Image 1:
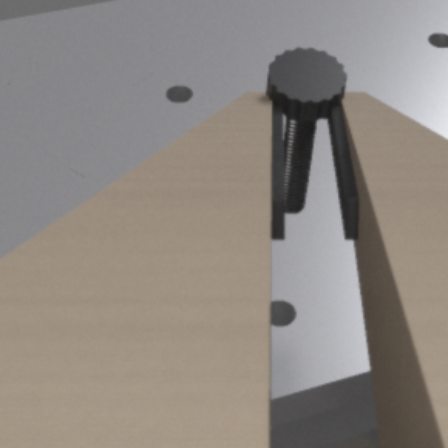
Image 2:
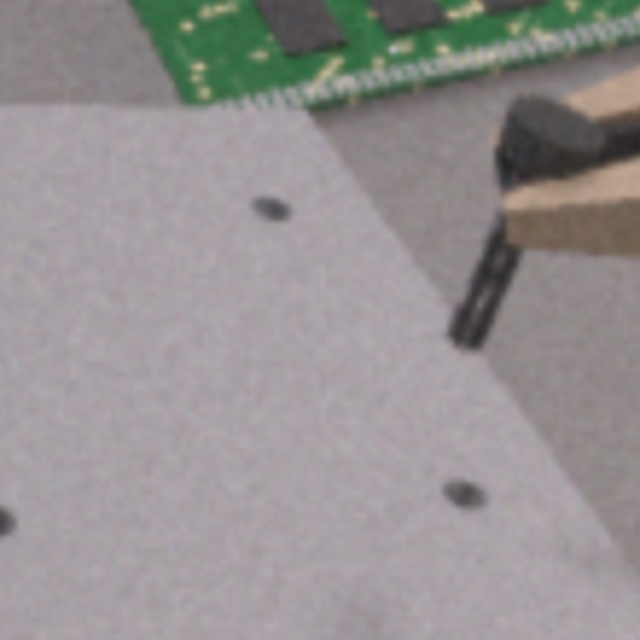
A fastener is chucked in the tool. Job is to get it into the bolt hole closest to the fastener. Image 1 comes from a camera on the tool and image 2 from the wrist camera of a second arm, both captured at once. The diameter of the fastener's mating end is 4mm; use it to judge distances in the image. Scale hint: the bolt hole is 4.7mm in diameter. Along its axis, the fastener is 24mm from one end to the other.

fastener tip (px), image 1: (290, 203)
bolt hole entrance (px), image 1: (279, 313)
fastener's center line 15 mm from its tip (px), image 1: (300, 127)
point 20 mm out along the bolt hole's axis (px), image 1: (284, 214)
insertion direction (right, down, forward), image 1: [-0.03, 0.77, 0.63]
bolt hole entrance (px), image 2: (465, 495)
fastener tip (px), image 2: (462, 342)
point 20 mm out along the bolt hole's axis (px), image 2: (525, 330)
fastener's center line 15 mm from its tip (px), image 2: (520, 209)
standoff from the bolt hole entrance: 16.7 mm
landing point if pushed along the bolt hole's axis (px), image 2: (414, 480)
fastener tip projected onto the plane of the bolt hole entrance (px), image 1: (286, 285)

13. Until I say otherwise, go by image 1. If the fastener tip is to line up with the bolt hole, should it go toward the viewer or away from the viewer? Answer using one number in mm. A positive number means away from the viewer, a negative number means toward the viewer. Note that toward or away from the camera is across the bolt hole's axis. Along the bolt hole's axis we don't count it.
-5.2

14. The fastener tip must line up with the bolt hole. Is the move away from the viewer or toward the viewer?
toward

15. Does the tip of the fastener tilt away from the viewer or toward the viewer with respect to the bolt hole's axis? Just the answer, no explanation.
away

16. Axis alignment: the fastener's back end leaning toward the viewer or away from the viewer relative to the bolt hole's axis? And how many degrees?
5 degrees toward

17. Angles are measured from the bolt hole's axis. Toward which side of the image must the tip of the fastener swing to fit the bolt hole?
Right
